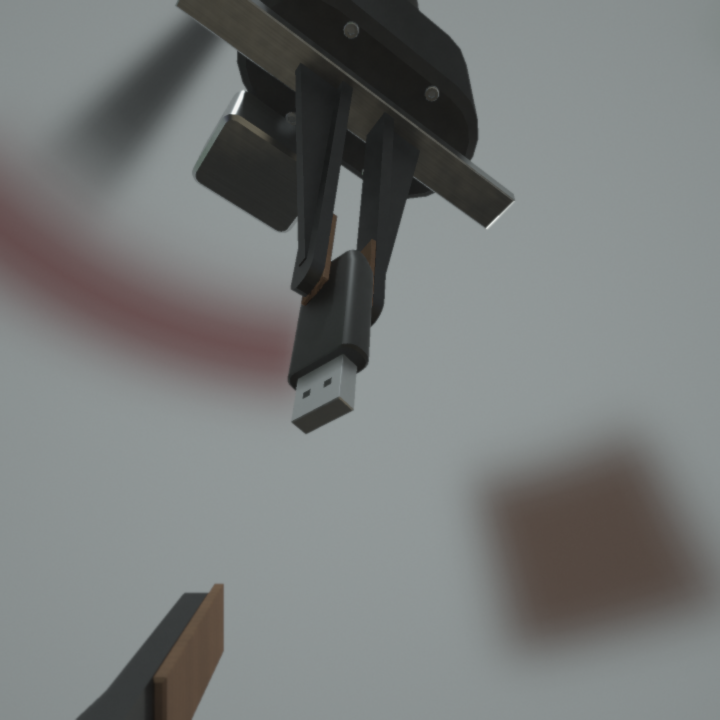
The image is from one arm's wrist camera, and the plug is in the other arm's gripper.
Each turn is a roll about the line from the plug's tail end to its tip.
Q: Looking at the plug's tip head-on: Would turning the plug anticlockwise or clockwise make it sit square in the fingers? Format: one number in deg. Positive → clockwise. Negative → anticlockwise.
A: -16
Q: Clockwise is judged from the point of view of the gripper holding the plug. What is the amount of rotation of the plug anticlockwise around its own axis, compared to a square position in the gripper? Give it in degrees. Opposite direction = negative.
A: +16
